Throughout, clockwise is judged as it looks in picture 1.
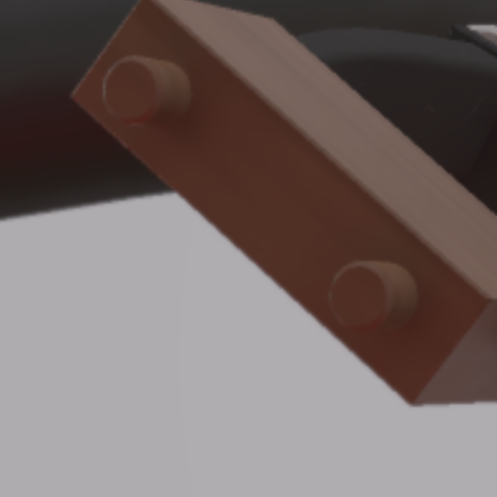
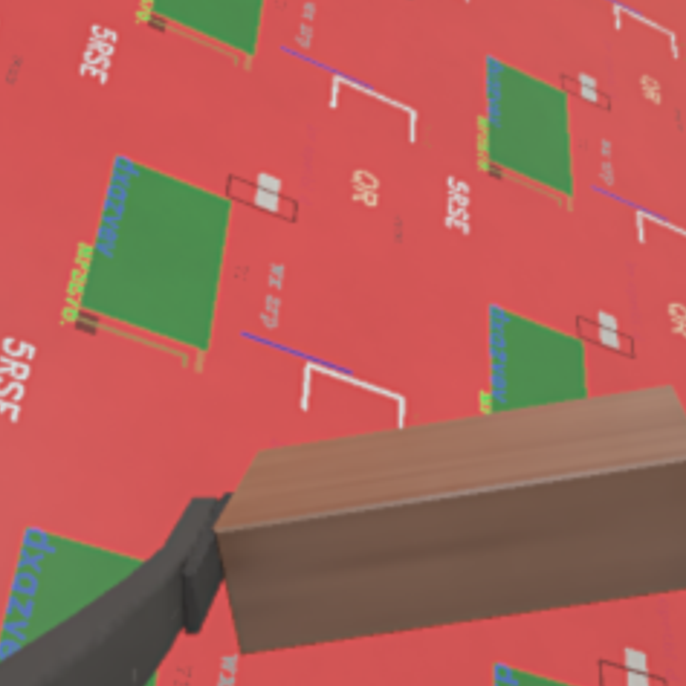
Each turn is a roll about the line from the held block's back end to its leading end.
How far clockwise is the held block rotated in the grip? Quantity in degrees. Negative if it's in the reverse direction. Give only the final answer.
9.4
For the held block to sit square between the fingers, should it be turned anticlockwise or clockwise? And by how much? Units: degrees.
anticlockwise, 9.4°
